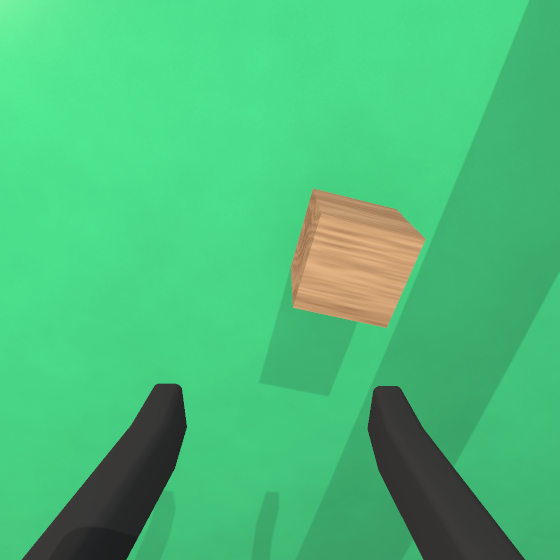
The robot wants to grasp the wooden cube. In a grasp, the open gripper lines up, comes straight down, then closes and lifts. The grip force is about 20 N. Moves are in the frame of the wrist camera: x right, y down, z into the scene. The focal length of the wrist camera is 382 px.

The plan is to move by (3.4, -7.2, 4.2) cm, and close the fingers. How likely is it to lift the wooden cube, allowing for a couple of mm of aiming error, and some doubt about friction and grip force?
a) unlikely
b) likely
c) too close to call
b

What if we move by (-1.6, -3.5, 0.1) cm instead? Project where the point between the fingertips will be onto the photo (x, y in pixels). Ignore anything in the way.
(228, 302)

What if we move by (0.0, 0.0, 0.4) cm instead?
(277, 405)

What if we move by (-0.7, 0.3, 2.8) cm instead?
(260, 394)

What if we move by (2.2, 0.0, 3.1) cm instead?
(332, 383)
